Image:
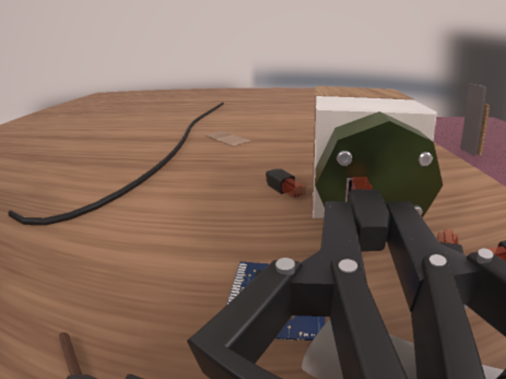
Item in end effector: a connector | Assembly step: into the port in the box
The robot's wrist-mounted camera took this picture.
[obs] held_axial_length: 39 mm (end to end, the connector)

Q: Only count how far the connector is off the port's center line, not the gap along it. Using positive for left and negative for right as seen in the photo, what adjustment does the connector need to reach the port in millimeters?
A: +1.6 mm

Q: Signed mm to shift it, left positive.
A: 1.6 mm

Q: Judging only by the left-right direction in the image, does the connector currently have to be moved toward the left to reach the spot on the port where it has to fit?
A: Yes

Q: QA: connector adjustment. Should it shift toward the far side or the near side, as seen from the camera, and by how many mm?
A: Far side, 1.4 mm
